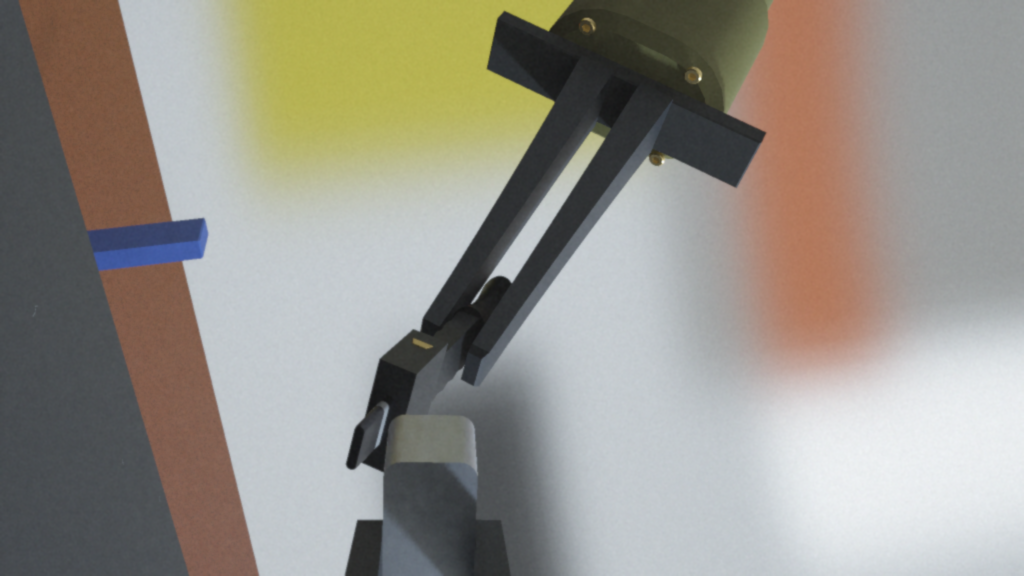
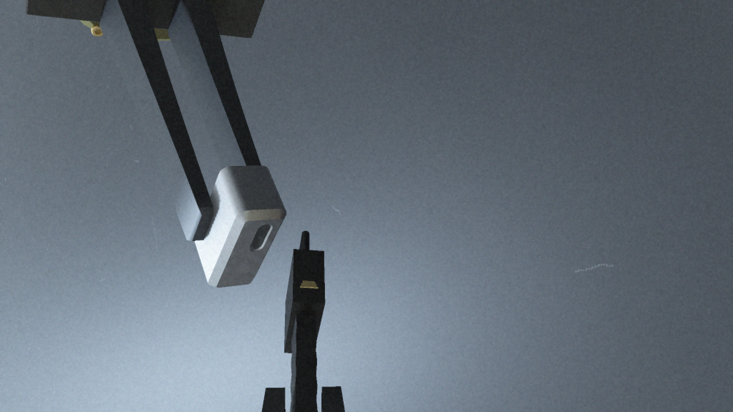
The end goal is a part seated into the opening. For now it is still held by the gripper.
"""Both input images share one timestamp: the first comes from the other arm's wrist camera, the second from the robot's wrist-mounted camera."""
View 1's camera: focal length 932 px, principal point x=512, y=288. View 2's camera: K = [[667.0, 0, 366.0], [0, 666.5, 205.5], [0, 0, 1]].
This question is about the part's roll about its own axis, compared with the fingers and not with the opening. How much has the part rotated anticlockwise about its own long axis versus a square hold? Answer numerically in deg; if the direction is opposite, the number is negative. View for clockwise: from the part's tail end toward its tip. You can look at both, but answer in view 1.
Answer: -6
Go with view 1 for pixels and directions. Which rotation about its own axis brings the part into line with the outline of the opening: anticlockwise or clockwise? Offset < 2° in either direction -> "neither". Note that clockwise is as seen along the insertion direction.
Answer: Clockwise
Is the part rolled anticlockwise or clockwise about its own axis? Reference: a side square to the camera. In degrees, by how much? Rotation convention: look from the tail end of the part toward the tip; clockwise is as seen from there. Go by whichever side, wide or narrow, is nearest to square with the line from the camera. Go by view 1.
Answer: Clockwise, 25°
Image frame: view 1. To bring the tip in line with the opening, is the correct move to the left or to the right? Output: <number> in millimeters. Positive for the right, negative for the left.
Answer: 12.3
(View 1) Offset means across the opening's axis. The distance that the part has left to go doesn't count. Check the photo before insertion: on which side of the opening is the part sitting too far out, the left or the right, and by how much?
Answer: The left, 12.3 mm
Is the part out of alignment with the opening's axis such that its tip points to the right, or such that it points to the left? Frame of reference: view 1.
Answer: Left
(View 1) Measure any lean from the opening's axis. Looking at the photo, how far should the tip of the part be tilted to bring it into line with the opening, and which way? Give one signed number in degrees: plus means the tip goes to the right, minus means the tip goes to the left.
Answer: 21°
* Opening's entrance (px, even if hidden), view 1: x=422, y=460
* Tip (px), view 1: x=354, y=448
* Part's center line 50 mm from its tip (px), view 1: x=452, y=348
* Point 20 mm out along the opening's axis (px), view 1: x=424, y=409
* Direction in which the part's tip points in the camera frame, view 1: [-0.29, 0.30, -0.91]
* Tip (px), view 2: x=304, y=241
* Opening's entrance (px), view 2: x=260, y=238
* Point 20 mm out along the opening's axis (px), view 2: x=283, y=298
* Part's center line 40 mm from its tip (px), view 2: x=303, y=366
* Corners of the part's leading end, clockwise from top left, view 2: x=302, y=230, x=309, y=231, x=305, y=252, x=298, y=251
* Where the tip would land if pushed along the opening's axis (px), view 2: x=300, y=233
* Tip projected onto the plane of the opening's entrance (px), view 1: x=353, y=456
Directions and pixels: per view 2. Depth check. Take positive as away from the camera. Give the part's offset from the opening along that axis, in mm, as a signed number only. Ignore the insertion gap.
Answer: +5.8
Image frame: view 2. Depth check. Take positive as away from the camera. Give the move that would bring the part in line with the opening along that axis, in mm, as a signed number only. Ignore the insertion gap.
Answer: -5.8
